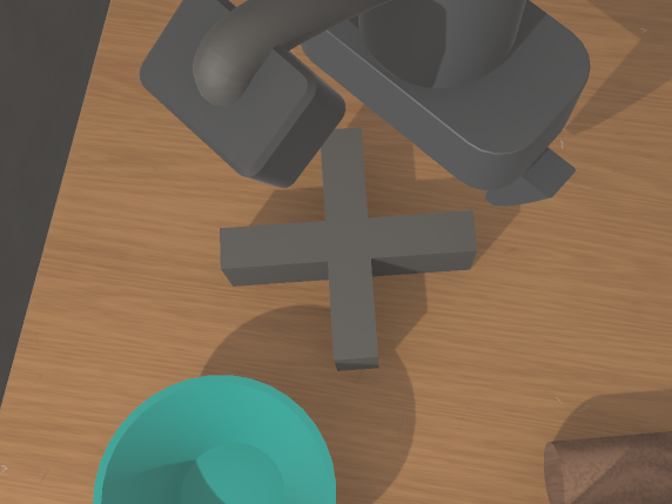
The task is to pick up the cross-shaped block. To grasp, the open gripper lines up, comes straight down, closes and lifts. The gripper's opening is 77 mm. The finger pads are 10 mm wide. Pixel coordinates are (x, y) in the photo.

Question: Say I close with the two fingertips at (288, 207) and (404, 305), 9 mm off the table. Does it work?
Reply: Yes
